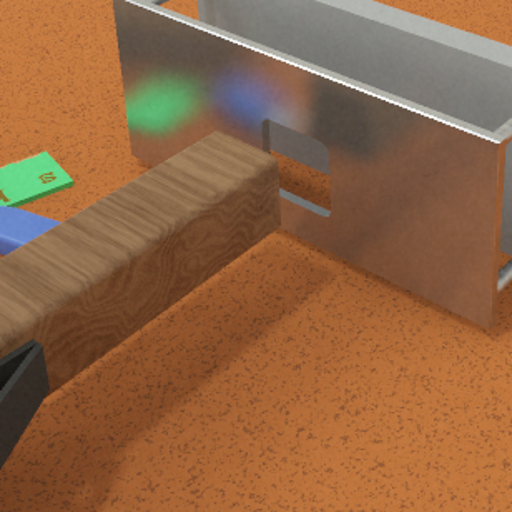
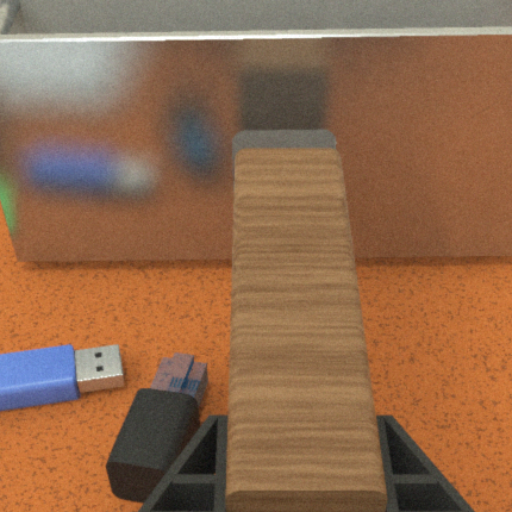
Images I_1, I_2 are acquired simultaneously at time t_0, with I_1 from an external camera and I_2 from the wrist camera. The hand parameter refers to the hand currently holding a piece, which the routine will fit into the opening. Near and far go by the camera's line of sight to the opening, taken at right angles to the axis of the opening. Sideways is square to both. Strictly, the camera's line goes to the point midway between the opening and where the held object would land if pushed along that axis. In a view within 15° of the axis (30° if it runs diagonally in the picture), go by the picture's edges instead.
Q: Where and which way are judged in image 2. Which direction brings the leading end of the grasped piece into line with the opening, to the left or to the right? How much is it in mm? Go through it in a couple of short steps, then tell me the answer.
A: Tip at (286, 196), opening at (283, 178)
Gap along the axis ≈ 21.0 mm
Pushed straight in, it lands at (284, 152)
Its miss has a component of 2.1 px to the right
Scale that way ≈ 3.68 px/mm
Offset = 2.1 / 3.68 = 0.6 mm
Answer: 0.6 mm left

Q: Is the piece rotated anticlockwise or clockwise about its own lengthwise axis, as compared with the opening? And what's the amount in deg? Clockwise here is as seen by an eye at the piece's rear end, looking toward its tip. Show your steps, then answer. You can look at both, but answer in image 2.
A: Across its tip, its midline runs from (235, 196) to (337, 196)
Matched to the opening, that would run from (235, 196) to (337, 195)
So it's rolled about 1° clockwise
Answer: 1° clockwise

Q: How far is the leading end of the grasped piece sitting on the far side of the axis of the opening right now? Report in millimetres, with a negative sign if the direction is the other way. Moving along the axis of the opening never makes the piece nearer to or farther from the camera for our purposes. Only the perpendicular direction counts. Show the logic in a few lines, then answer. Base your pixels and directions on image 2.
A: Image 2: tip at (286, 196), opening at (283, 178)
Image 1: tip at (247, 179), opening at (295, 168)
Let g be the gap along the axis, d the offset away from image 2's camera, and s the offset to the right in image 2
s ≈ 0.6 mm
In image 2 it looks 4.3 mm out along the axis: 0.51 g + 0.86 d = 4.3
In image 1 it looks 13.5 mm out along the axis: 0.8 g + 0.4 d - 0.46 s = 13.5
Solving: g = 20.9 mm, d = -7.4 mm
Answer: -7.4

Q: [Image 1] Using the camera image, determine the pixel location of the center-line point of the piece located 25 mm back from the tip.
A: (183, 221)

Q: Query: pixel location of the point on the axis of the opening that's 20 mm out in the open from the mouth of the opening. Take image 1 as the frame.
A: (250, 198)

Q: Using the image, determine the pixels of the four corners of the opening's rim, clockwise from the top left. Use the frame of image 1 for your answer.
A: (260, 116), (328, 144), (330, 220), (265, 189)

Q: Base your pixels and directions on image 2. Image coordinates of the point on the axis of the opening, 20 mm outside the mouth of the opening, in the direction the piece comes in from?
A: (285, 219)

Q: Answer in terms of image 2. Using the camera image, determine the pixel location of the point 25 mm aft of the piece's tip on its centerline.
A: (289, 256)

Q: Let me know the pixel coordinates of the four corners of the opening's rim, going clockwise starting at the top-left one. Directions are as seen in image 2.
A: (231, 130), (337, 129), (330, 221), (234, 222)

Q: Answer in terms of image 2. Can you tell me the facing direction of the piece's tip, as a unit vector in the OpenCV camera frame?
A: [0.00, -0.77, 0.64]

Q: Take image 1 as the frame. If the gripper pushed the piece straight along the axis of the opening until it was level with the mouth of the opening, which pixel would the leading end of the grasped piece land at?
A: (295, 147)

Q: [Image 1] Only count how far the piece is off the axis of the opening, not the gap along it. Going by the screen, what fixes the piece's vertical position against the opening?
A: Bring it lower
